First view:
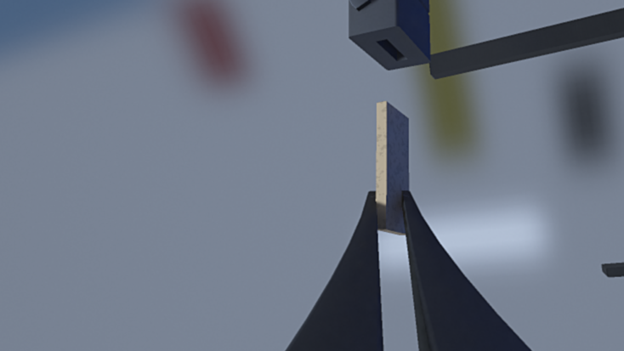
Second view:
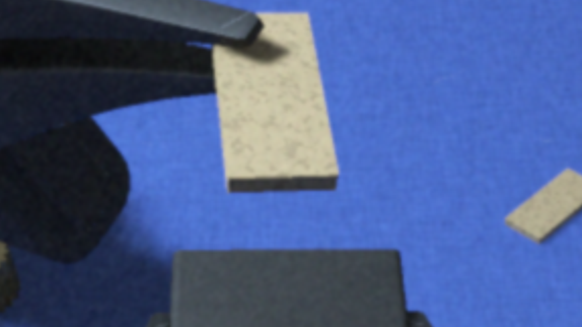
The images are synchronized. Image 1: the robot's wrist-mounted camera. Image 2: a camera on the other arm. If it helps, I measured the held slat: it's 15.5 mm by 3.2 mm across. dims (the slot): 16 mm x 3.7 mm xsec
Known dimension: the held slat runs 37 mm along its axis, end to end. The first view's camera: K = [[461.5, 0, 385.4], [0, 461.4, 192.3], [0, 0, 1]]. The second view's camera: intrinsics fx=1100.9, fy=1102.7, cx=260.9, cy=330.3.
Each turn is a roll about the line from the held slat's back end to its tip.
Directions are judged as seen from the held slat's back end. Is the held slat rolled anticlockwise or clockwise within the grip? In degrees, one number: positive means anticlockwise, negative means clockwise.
29

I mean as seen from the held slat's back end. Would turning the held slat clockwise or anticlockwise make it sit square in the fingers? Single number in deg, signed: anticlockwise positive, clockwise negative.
-29

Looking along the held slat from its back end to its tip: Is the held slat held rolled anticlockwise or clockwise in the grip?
Anticlockwise

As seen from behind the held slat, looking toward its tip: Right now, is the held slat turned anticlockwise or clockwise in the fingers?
Anticlockwise
